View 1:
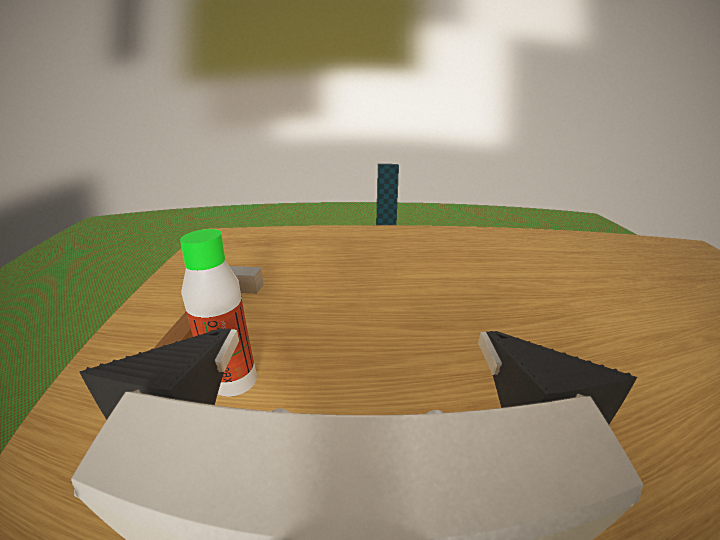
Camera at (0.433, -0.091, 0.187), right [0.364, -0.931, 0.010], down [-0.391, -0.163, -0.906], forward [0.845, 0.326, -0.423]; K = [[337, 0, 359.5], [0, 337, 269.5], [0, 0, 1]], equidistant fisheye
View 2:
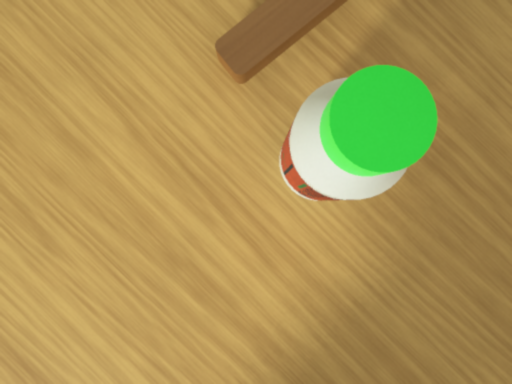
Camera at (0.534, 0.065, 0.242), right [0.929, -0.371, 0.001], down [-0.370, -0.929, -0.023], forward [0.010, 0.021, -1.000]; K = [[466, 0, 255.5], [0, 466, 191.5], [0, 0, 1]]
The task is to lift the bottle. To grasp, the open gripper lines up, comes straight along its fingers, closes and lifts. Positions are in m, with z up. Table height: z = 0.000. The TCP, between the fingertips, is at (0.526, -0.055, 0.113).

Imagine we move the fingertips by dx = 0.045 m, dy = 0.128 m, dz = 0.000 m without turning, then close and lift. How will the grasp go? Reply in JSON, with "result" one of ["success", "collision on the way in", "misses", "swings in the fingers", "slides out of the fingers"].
{"result": "success"}

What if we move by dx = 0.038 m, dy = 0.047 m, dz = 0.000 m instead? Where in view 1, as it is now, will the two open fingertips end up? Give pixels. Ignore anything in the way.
(216, 274) and (390, 276)

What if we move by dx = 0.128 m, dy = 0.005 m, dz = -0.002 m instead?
(352, 234) and (480, 237)

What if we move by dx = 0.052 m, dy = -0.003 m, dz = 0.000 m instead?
(310, 280) and (491, 281)

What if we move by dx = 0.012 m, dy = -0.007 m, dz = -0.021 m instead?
(275, 364) and (485, 363)
